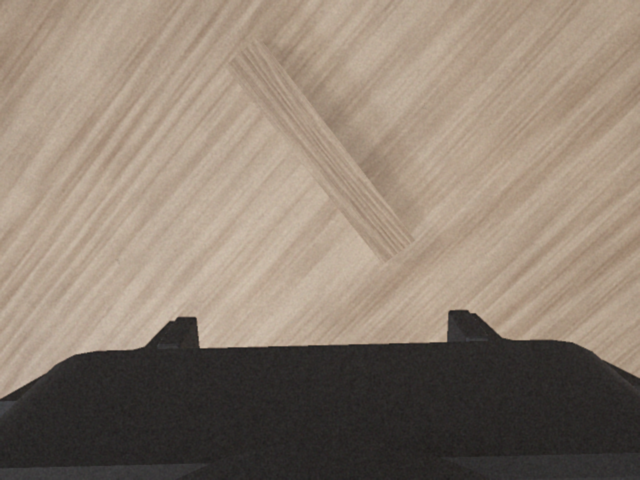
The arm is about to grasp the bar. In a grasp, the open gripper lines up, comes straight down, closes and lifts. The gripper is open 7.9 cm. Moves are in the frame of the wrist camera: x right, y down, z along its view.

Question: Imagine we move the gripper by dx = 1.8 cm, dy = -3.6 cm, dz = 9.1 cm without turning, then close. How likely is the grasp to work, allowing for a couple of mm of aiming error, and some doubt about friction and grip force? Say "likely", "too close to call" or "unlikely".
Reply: likely

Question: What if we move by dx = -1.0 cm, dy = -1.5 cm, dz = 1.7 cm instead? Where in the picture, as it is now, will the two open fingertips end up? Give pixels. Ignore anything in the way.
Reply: (184, 293) and (405, 288)

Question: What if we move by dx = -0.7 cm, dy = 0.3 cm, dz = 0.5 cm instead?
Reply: (181, 353) and (419, 348)

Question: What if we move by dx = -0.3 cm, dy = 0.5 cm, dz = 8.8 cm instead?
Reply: (238, 318) and (394, 314)

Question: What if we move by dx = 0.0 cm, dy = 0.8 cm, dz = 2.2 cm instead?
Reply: (215, 354) and (430, 349)

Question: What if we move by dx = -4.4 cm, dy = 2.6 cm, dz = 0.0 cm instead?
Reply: (61, 426) and (307, 420)

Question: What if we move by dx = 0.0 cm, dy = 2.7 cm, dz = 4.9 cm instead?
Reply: (229, 382) and (415, 378)

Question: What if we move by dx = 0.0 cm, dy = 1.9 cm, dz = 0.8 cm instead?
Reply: (206, 398) and (440, 392)

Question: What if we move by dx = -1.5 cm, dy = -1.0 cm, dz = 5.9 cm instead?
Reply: (200, 293) and (377, 289)
